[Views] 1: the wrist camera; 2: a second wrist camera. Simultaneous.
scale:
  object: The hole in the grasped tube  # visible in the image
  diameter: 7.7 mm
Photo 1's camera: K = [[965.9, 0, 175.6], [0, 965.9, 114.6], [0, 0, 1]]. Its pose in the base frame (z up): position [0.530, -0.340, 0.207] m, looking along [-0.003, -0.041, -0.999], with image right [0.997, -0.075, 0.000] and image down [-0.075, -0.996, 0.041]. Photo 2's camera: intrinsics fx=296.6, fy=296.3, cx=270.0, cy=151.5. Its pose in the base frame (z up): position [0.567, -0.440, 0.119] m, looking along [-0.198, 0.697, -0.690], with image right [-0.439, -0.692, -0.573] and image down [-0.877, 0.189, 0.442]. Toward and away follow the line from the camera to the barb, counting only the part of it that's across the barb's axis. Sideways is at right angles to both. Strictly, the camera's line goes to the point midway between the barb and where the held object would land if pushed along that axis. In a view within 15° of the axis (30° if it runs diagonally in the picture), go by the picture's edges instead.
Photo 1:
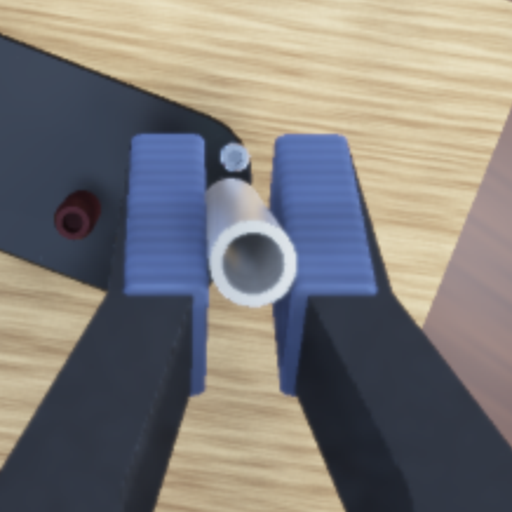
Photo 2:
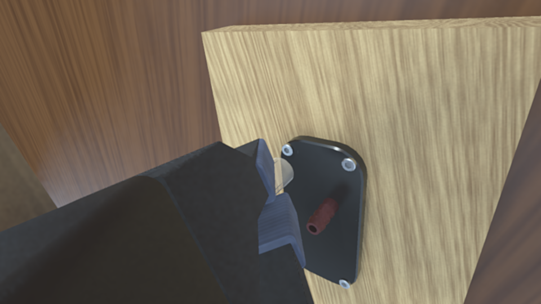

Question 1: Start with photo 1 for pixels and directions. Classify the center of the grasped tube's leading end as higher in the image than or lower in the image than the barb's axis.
Higher

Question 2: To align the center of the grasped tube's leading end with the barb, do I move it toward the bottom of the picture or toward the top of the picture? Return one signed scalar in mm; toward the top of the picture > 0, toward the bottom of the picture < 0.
-2

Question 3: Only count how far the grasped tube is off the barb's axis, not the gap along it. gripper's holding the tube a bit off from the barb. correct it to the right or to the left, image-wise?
to the left

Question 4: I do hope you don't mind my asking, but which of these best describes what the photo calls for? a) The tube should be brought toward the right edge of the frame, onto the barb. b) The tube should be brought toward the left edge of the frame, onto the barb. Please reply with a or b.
b

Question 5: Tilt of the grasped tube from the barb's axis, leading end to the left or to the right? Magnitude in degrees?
0 deg

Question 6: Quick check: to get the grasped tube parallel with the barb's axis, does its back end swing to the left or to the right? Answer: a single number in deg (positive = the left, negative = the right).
0
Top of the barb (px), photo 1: [72, 222]
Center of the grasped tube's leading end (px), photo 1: [230, 209]
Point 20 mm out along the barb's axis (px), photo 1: [58, 243]
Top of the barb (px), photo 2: [312, 228]
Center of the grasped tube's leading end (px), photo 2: [282, 169]
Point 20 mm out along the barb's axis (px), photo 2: [285, 264]
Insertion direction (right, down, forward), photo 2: [0.57, -0.44, 0.69]
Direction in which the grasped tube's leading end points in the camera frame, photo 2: [0.57, -0.44, 0.69]
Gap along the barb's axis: 0 mm
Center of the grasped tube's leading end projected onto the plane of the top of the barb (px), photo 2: [282, 169]
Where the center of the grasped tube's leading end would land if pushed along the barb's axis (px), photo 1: [230, 209]
